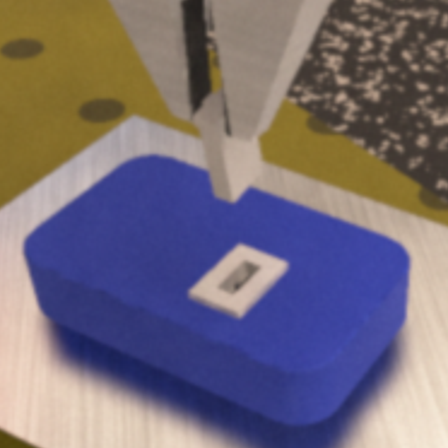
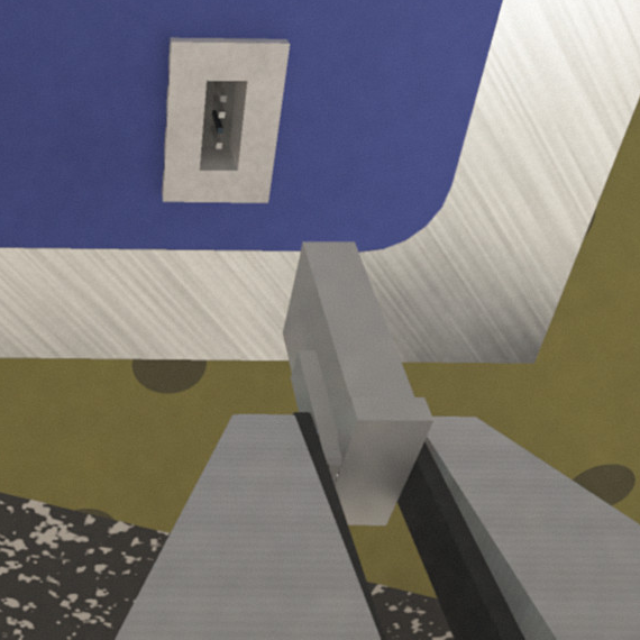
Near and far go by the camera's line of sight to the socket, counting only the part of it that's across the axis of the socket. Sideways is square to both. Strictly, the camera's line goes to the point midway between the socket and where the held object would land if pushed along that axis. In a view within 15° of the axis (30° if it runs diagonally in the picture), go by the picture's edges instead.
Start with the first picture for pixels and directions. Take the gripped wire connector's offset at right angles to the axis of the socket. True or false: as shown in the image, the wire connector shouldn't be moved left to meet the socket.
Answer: False
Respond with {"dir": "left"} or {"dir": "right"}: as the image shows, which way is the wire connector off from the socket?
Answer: {"dir": "right"}
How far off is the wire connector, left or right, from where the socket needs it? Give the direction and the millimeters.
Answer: 1.7 mm right
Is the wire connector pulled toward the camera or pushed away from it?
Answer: pulled
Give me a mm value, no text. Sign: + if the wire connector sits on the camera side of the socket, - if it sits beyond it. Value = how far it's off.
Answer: 6.6
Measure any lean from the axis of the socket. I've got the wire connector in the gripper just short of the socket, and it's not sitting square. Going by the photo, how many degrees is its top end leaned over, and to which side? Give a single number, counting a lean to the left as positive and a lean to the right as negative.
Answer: 5.2°
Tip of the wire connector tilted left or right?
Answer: Right
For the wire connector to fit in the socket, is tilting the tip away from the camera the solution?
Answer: No
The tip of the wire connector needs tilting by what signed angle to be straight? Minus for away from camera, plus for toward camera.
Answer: +7.0°
